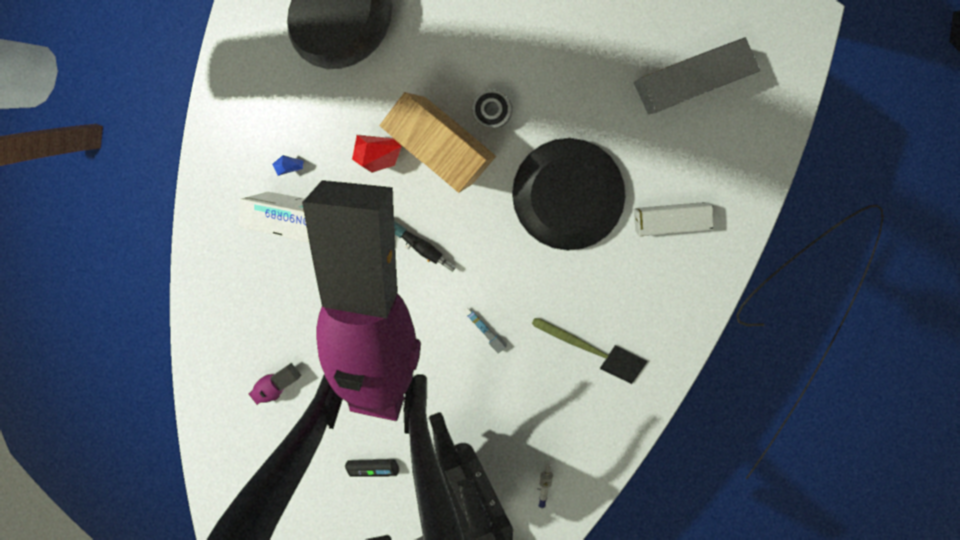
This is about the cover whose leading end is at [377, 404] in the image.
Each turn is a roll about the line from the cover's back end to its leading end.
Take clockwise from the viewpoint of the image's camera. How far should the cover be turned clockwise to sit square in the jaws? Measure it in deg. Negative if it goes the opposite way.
-10
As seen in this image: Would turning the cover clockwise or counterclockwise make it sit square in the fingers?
counterclockwise
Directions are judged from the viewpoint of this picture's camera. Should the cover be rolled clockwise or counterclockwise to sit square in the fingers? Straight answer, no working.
counterclockwise
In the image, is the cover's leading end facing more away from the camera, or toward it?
away
